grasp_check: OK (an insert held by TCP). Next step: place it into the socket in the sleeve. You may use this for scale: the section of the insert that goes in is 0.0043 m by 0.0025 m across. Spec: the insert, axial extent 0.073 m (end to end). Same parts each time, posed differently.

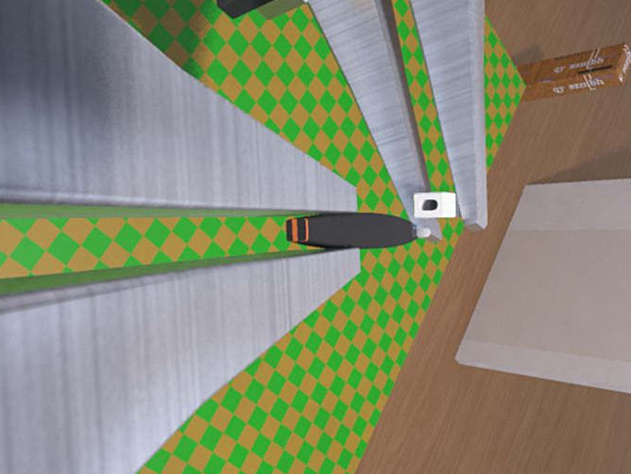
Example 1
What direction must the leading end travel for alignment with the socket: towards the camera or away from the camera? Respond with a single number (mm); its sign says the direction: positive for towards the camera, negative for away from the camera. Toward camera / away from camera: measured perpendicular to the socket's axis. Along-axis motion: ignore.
+1

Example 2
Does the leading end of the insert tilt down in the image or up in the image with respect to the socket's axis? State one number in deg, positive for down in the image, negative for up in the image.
+2

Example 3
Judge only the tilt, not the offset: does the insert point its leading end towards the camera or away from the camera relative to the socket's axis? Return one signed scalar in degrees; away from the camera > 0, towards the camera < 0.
+3

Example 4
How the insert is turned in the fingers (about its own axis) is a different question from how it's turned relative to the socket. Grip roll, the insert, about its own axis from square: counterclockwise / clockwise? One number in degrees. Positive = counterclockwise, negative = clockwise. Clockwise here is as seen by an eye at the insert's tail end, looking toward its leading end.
0

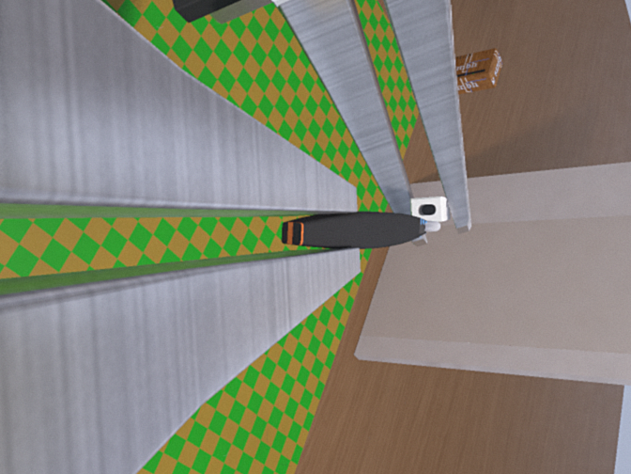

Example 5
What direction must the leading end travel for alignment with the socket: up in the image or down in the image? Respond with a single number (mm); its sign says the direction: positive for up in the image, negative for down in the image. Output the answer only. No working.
+4

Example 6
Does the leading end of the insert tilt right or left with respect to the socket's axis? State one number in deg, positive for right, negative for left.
+10

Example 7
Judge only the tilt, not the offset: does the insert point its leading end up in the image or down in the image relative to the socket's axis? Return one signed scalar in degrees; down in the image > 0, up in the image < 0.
+1

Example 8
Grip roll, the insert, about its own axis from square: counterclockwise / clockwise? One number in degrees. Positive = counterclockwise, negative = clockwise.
-7
